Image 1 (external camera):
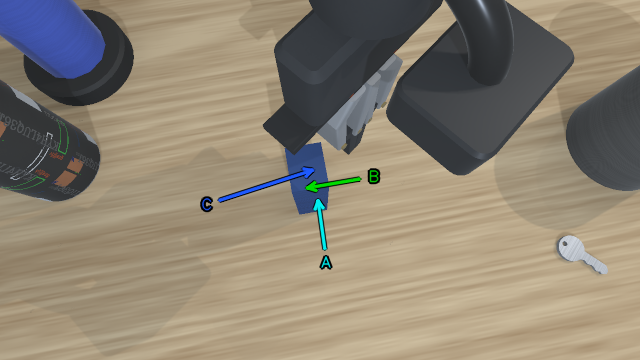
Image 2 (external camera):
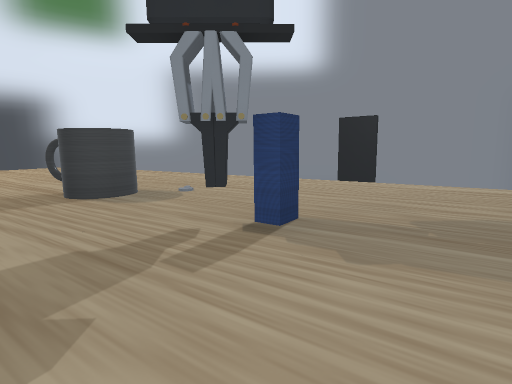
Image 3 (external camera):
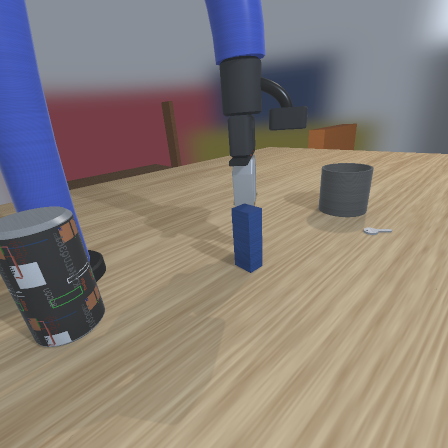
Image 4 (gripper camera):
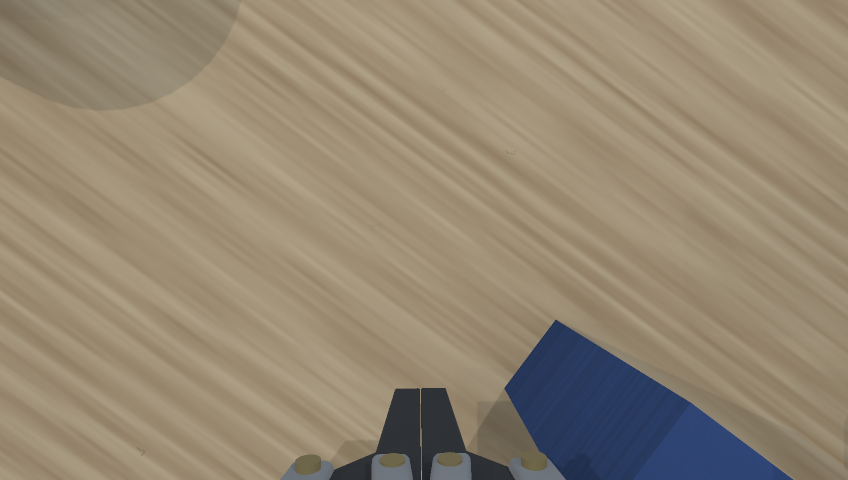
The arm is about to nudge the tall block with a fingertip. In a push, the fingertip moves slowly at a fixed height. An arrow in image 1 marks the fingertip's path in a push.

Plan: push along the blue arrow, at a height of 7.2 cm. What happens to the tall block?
It starts to tip over.
